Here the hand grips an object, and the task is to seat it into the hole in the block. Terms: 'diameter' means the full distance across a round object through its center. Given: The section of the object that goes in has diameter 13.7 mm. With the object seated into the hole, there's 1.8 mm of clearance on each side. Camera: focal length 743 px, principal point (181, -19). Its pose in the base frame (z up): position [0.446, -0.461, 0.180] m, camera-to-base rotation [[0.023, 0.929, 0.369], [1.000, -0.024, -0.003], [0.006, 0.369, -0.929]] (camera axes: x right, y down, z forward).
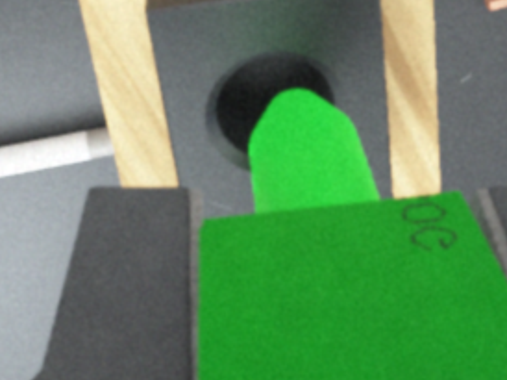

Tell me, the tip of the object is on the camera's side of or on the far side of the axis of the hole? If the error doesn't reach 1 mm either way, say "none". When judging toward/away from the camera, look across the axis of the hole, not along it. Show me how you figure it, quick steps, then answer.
Tip at (296, 114), hole at (276, 115)
Gap along the axis ≈ 3.1 mm
Pushed straight in, it lands at (293, 103)
Its miss has a component of 8.1 px towards the camera
Scale that way ≈ 6.09 px/mm
Offset = 8.1 / 6.09 = 1.3 mm
Answer: camera's side
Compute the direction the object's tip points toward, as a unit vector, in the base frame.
[0.02, 0.04, -1.00]
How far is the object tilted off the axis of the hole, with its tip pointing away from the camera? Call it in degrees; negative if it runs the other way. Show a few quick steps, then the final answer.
Tip at (296, 114)
30 mm back along its center line: (330, 270)
If it were straight, that would be at (341, 276)
The difference has a component of 7.1 px towards the camera
At about 7.83 px/mm, that's 7.1 / 7.83 = 0.9 mm
Its rear end leans asin(0.9 / 30) = 2° that way, so its tip points away from the camera
Answer: +2
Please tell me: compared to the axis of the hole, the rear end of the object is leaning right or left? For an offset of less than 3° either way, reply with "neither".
neither
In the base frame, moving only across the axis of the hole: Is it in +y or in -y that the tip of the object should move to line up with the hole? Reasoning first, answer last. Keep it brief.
Move right ≈ -2.7 mm, along [-0.24, 0.97, 0.00]
Move away from the camera ≈ 1.3 mm, along [0.97, 0.24, 0.00]
y: -2.7 × 0.97 + 1.3 × 0.24 = -2.3 mm
Answer: -y
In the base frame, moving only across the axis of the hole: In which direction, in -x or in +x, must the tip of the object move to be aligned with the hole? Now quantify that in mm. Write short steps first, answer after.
Move right ≈ -2.7 mm, along [-0.24, 0.97, 0.00]
Move away from the camera ≈ 1.3 mm, along [0.97, 0.24, 0.00]
x: -2.7 × -0.24 + 1.3 × 0.97 = 1.9 mm
Answer: +x, 1.9 mm
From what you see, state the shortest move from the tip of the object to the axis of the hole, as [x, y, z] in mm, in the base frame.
[1.9, -2.3, 0.0]
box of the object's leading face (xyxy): [267, 89, 325, 139]
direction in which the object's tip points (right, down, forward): [0.03, -0.35, 0.94]
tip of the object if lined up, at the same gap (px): (279, 127)
